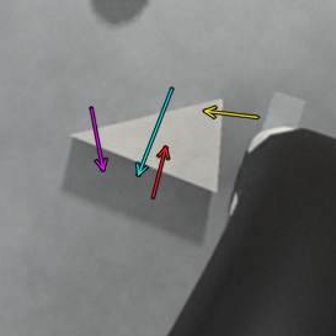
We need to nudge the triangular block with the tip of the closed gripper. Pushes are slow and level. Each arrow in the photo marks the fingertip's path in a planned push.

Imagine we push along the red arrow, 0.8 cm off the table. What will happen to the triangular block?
It slides along with almost no turn.
